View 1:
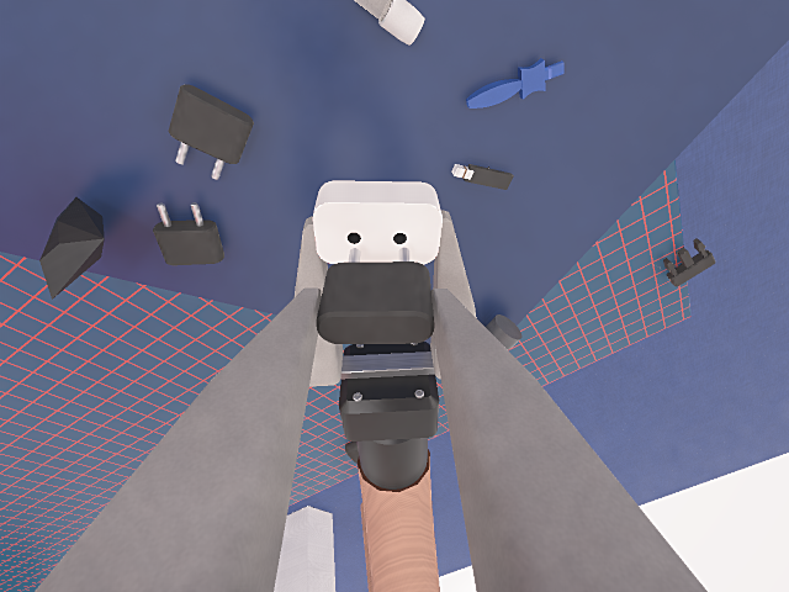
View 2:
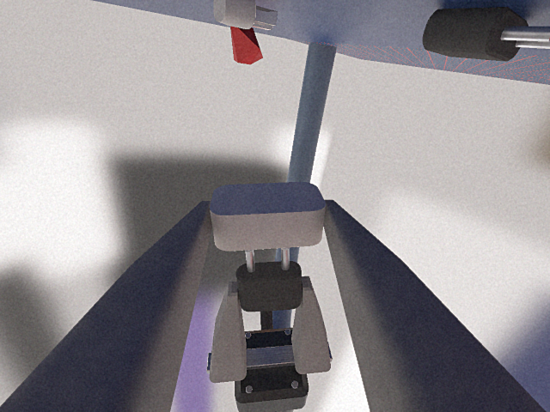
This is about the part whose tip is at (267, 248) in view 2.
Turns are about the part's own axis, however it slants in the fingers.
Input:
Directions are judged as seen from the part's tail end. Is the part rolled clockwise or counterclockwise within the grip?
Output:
counterclockwise

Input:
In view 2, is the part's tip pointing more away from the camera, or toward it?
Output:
toward

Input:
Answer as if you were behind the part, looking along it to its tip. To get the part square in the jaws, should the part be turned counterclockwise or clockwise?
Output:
clockwise

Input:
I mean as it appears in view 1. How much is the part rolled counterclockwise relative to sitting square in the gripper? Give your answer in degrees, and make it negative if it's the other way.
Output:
3
